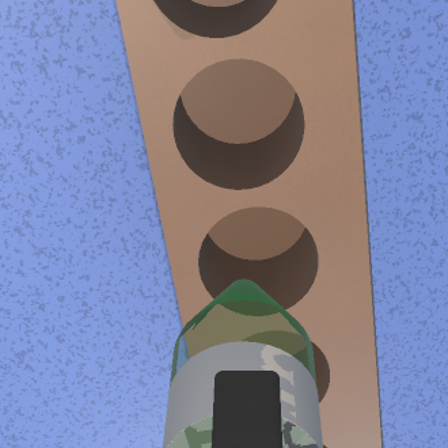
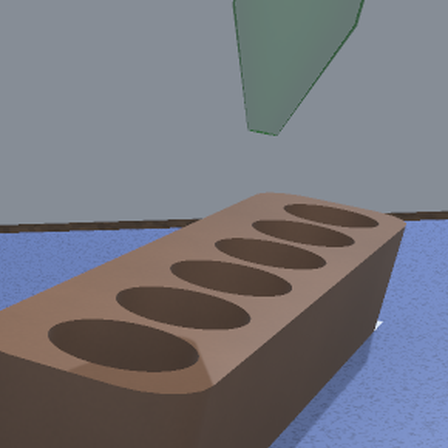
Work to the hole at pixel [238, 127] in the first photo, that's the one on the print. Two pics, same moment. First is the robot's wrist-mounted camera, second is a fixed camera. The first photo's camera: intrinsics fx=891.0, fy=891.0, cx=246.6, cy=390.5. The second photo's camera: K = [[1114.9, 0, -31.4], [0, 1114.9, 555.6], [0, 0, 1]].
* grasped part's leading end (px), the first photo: (243,292)
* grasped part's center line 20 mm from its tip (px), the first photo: (243,360)
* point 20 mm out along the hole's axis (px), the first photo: (239,164)
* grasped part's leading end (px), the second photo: (262,132)
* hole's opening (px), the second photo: (182,307)
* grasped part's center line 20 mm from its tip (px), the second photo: (294,13)
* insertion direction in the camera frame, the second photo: [-0.11, 0.86, 0.49]
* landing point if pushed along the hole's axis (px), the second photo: (226,288)
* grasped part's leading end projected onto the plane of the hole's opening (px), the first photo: (242,224)

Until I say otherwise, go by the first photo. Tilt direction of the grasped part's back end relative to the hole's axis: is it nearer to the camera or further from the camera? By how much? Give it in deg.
further, 4.1°

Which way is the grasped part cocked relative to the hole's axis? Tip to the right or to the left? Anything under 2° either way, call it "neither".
neither

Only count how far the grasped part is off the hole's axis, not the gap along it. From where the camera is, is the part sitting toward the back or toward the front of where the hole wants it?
back

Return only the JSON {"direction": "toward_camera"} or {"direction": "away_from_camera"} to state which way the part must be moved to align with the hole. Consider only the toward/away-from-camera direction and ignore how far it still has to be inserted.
{"direction": "toward_camera"}

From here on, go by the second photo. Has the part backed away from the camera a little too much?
Yes

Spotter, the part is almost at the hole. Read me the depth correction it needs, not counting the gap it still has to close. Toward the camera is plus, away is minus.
+18.3 mm
